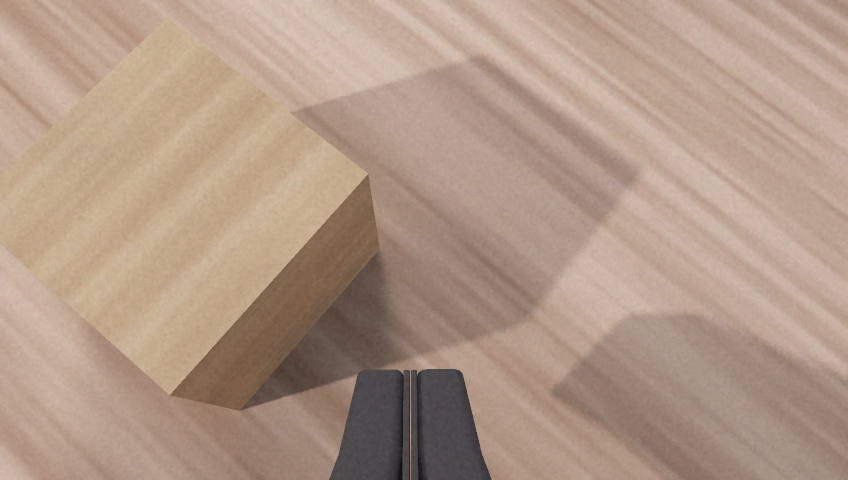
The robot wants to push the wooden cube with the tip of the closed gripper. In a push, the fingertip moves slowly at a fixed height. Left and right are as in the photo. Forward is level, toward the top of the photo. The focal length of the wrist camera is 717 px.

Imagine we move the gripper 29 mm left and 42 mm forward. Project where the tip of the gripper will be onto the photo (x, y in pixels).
(269, 203)

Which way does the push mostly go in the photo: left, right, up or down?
up

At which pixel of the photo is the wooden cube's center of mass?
(207, 232)

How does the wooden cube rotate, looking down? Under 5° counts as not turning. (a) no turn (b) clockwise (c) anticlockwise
c

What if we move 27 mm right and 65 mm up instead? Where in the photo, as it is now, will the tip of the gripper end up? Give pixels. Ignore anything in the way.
(667, 379)
